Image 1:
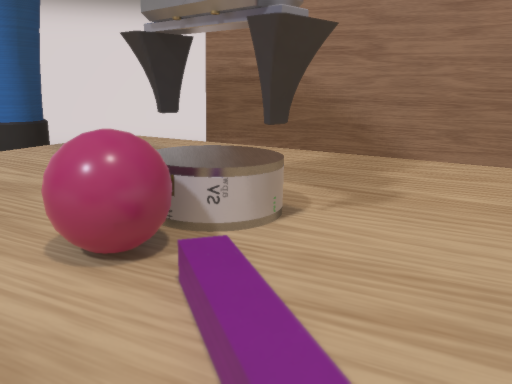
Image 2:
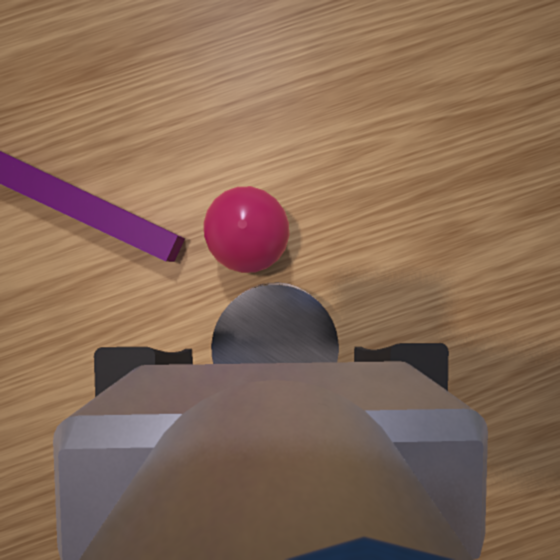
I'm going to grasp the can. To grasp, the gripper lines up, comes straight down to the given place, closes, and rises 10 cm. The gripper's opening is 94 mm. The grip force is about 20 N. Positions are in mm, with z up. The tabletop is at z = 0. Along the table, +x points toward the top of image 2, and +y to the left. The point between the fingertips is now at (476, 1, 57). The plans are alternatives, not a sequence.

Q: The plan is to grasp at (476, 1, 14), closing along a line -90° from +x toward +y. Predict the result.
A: It's held firmly, and lifts cleanly.

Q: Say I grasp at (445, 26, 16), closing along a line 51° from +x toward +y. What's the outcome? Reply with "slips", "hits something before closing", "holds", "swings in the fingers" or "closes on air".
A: slips

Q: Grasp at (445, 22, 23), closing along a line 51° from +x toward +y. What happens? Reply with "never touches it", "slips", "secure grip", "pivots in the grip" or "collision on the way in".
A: slips

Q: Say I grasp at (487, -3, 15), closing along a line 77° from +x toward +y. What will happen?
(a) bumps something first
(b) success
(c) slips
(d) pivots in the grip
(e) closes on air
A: b

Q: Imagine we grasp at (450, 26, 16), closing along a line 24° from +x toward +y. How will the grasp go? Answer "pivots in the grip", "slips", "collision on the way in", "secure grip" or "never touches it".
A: collision on the way in

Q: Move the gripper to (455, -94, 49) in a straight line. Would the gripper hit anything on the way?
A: No.

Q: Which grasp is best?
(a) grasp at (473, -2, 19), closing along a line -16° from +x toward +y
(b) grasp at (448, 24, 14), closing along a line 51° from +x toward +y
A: (a)

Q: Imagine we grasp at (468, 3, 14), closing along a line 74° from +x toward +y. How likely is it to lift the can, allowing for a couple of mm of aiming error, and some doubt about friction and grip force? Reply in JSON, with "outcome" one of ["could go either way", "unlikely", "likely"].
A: {"outcome": "likely"}

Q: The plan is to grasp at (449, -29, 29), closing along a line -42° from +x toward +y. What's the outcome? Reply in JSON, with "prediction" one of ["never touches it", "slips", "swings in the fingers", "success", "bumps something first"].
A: {"prediction": "slips"}

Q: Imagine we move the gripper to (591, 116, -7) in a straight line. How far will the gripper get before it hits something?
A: About 61 mm

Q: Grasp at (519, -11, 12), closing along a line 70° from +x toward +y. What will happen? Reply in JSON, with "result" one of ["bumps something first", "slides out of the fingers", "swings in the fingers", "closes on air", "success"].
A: {"result": "bumps something first"}
